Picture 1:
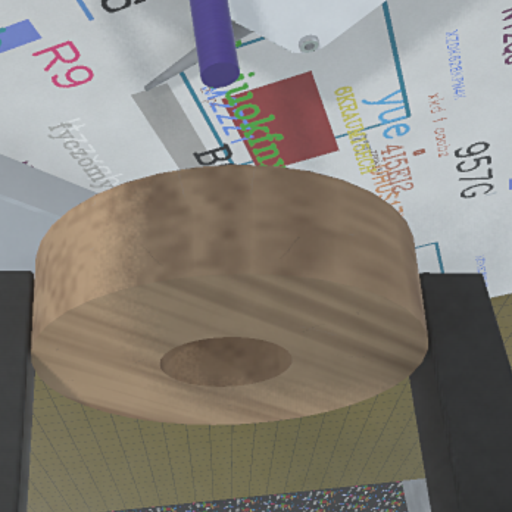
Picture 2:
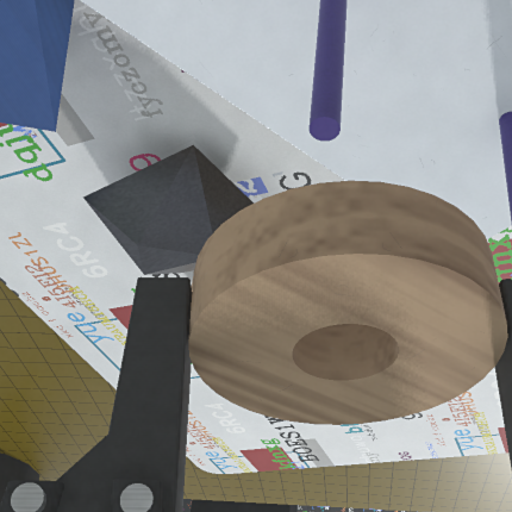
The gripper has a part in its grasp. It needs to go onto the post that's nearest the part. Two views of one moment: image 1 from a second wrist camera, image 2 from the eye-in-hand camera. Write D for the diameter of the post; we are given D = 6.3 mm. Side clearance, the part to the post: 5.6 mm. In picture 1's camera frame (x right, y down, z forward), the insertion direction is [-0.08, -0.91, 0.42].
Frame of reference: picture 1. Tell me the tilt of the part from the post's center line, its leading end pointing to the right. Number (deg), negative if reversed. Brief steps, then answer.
Leading end at (221, 268)
10 mm back along its center line: (224, 334)
If it were straight, that would be at (230, 334)
The difference has a component of 6.5 px to the left
At about 7.46 px/mm, that's 6.5 / 7.46 = 0.9 mm
Its back end leans asin(0.9 / 10) = 5° that way, so its leading end points to the right
Answer: 5

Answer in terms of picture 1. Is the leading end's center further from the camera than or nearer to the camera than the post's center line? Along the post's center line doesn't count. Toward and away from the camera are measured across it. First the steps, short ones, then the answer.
Picture 1: leading end at (221, 268), post at (220, 75)
Picture 2: leading end at (340, 284), post at (324, 129)
Let g be the gap along the axis, d the offset away from picture 1's camera, and s the offset to the right in picture 1
s ≈ -4.1 mm
In picture 1 it looks 25.8 mm out along the axis: 0.79 g + 0.62 d + 0.01 s = 25.8
In picture 2 it looks 26.3 mm out along the axis: 0.66 g - 0.74 d + 0.12 s = 26.3
Solving: g = 36.0 mm, d = -4.1 mm
Answer: Nearer

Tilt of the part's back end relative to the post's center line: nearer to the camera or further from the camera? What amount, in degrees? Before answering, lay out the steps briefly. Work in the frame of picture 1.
Leading end at (221, 268)
10 mm back along its center line: (224, 334)
If it were straight, that would be at (230, 334)
The difference has a component of 0.5 px nearer to the camera
At about 2.89 px/mm, that's 0.5 / 2.89 = 0.2 mm
Its back end leans asin(0.2 / 10) = 1° that way, so its leading end points further from the camera
Answer: Nearer, 1°
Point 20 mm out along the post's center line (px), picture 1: (237, 181)
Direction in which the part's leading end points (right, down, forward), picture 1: [0.01, -0.91, 0.42]
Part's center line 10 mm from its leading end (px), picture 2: (343, 332)
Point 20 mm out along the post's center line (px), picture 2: (319, 202)
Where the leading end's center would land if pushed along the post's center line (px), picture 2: (346, 143)
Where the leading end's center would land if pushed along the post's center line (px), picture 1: (192, 63)

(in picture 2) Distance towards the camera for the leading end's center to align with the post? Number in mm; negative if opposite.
3.5

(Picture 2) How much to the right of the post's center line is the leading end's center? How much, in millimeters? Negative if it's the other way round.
4.6

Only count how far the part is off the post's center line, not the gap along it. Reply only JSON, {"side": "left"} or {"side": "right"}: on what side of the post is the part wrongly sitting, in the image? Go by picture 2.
{"side": "right"}
